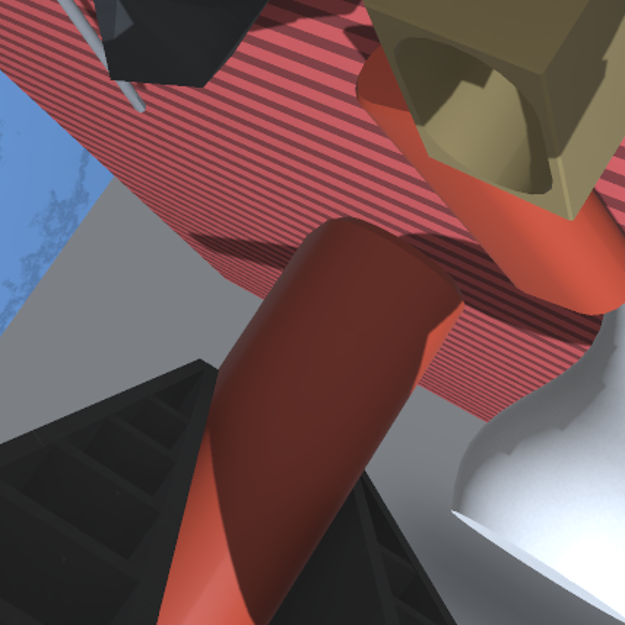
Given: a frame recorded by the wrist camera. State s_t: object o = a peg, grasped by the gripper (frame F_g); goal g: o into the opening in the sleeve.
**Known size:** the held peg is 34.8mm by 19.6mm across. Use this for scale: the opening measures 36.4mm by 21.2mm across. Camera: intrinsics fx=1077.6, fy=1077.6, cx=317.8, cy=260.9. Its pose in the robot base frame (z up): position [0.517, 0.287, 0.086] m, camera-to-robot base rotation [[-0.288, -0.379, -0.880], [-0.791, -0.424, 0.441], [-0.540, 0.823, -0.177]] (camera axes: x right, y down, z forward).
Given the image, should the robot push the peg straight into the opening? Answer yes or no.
No. Roll the peg 32 degrees counterclockwise, as seen from its back end. Then guide it straight in.
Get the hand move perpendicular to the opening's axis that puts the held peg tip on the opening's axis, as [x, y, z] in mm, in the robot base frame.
[0.0, 0.0, 0.0]
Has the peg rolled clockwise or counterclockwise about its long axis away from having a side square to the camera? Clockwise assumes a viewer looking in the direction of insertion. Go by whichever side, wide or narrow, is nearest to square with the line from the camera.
clockwise
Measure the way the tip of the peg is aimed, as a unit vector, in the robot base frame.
[0.00, 0.00, -1.00]
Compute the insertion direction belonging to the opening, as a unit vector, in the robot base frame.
[0.00, 0.00, -1.00]
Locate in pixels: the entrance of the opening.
(475, 122)
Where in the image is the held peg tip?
(384, 263)
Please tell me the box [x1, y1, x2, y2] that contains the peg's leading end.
[318, 217, 459, 303]
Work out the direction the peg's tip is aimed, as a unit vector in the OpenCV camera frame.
[0.54, -0.82, 0.18]
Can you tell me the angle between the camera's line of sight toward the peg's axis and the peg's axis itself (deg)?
78
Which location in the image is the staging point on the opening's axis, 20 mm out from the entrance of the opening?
(395, 246)
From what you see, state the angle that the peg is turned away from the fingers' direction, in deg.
73
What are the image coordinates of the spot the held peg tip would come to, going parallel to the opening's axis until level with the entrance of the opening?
(475, 122)
